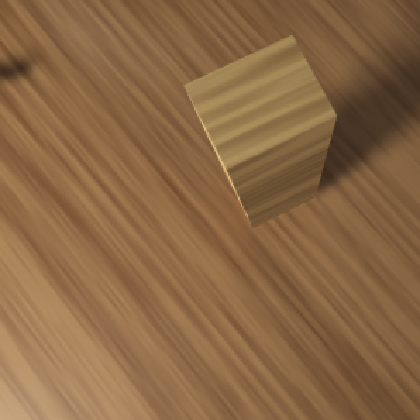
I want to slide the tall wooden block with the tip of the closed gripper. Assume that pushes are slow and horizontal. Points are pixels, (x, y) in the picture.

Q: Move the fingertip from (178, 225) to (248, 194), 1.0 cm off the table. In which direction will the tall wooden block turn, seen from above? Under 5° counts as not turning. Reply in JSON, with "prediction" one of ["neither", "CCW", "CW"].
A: {"prediction": "neither"}
